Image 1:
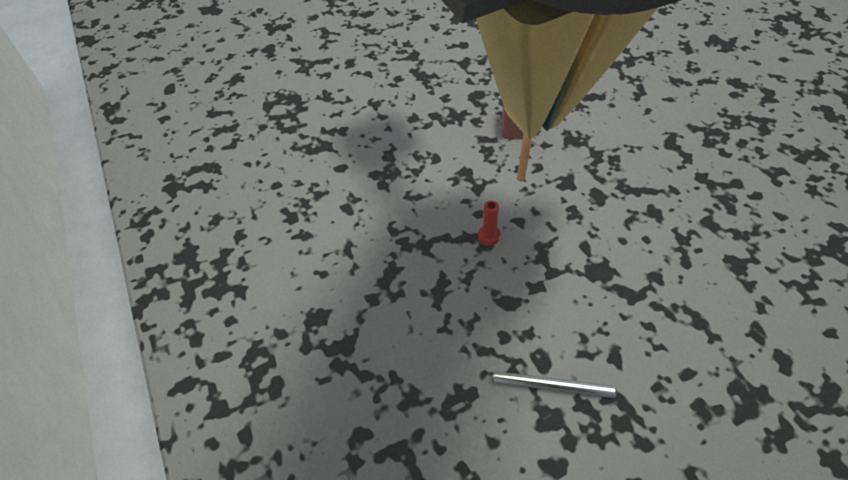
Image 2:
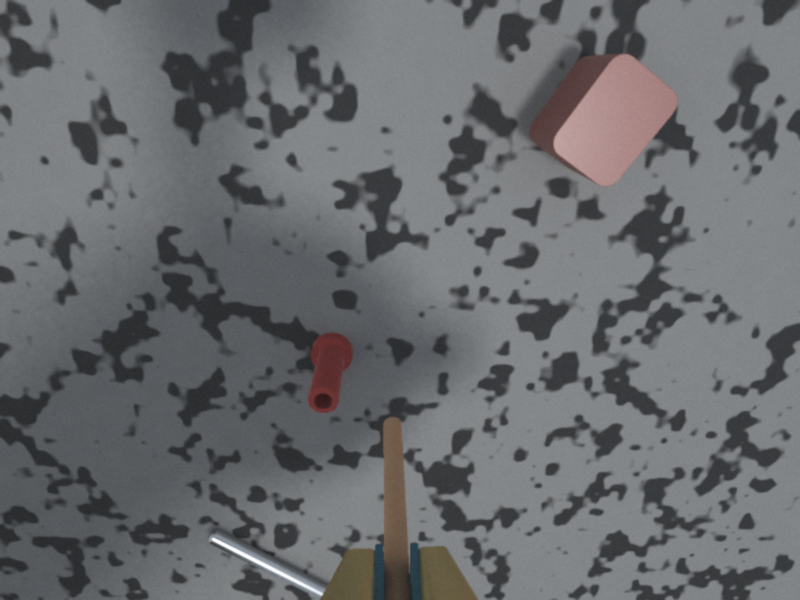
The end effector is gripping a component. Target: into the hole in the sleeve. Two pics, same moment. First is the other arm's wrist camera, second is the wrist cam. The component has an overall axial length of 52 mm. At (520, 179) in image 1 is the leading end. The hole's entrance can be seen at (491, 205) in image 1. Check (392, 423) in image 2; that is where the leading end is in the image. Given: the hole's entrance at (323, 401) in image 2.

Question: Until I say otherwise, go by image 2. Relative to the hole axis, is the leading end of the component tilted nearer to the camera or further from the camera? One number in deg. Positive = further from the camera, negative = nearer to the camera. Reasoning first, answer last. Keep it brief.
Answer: If it were straight, the component would be seen about 37° from end-on
It's seen about 38° from end-on
Its tail end leans 38 - 37 = 1° further from the camera, so its leading end points nearer to the camera
Answer: -1
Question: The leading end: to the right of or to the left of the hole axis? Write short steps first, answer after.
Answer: Leading end at (392, 423), hole at (323, 401)
Gap along the axis ≈ 9.0 mm
Pushed straight in, it lands at (392, 400)
Its miss has a component of 68.7 px to the right
Scale that way ≈ 4.23 px/mm
Offset = 68.7 / 4.23 = 16.2 mm
Answer: Right
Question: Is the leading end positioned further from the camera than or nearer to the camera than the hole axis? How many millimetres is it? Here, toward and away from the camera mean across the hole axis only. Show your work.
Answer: Image 2: leading end at (392, 423), hole at (323, 401)
Image 1: leading end at (520, 179), hole at (491, 205)
Let g be the gap along the axis, d the offset away from image 2's camera, and s the offset to the right in image 2
s ≈ 16.3 mm
In image 2 it looks 2.2 mm out along the axis: 0.57 g + 0.81 d - 0.09 s = 2.2
In image 1 it looks 13.5 mm out along the axis: 0.66 g - 0.64 d + 0.39 s = 13.5
Solving: g = 9.0 mm, d = -1.8 mm
Answer: Nearer, 1.8 mm
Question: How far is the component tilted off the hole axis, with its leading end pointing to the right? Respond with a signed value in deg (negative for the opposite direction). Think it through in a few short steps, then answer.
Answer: Leading end at (392, 423)
30 mm back along its center line: (395, 534)
If it were straight, that would be at (394, 531)
The difference has a component of 1.6 px to the right
At about 5.86 px/mm, that's 1.6 / 5.86 = 0.3 mm
Its tail end leans asin(0.3 / 30) = 1° that way, so its leading end points to the left
Answer: -1
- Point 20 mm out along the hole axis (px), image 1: (493, 176)
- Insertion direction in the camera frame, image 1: [0.04, 0.61, 0.79]
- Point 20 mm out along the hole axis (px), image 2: (312, 458)
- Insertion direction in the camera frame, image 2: [-0.02, -0.40, 0.92]
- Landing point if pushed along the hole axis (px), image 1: (519, 192)
